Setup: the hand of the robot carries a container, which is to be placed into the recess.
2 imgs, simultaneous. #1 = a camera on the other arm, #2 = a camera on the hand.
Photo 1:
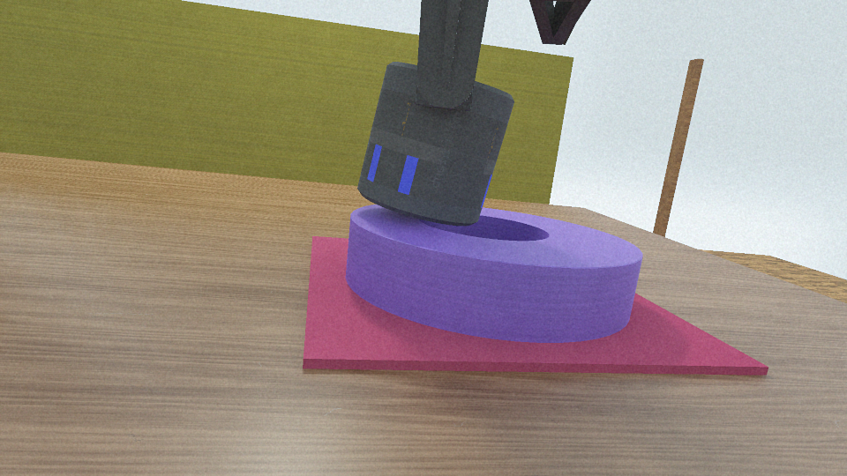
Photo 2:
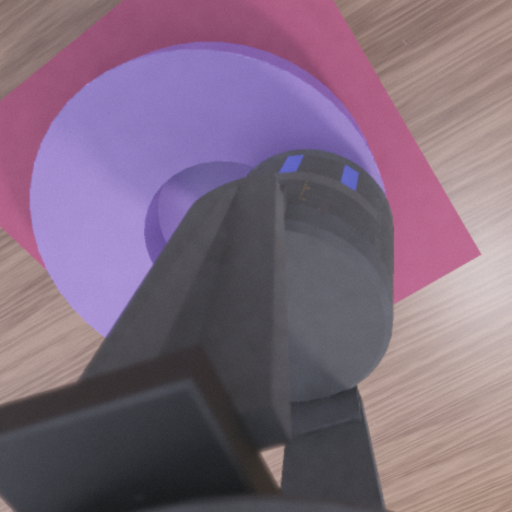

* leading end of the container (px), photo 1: (417,206)
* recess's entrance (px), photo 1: (483,225)
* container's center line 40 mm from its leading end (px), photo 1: (439,124)
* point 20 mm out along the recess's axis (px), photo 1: (489,183)
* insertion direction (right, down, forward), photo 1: [-0.11, 0.97, 0.22]
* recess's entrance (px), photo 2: (228,240)
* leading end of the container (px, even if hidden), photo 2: (311,227)
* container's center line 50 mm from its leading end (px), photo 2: (287,302)
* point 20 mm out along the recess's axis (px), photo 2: (220,265)
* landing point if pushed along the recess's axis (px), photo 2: (311,222)
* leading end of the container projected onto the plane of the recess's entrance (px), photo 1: (416,216)

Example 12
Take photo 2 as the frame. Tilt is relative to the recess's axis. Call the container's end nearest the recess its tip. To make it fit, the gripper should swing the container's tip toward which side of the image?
Left

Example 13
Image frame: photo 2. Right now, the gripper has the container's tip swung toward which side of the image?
Right

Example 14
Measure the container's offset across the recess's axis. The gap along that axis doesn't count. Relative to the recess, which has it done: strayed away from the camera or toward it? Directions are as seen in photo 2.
toward

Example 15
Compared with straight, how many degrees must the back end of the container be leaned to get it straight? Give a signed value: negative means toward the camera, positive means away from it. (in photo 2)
-3°

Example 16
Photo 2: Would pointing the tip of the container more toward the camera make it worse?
Yes

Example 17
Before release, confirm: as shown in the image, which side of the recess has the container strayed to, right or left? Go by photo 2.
Right
